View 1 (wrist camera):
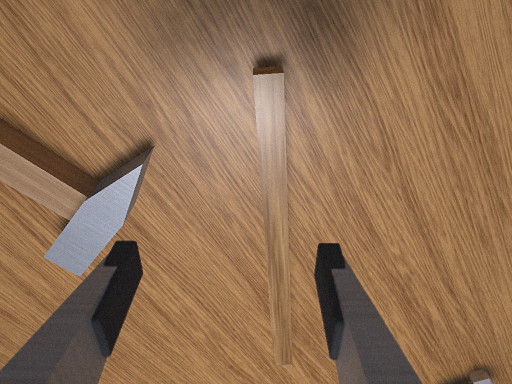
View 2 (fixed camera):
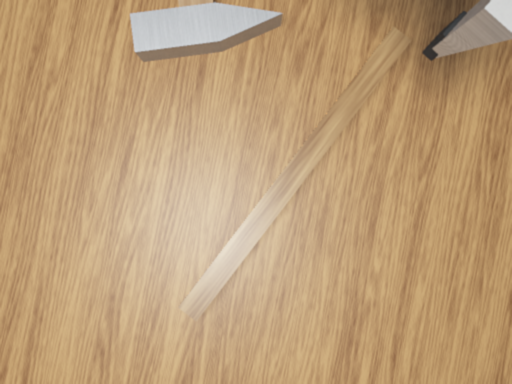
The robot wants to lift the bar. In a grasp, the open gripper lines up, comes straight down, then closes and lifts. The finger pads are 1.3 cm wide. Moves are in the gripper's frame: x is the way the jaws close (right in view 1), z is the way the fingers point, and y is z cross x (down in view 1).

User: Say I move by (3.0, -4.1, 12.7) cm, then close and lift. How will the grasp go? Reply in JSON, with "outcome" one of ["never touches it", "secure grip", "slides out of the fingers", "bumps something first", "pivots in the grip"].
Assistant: {"outcome": "secure grip"}

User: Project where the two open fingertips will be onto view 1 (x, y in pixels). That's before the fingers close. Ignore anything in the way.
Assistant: (237, 68) and (341, 69)
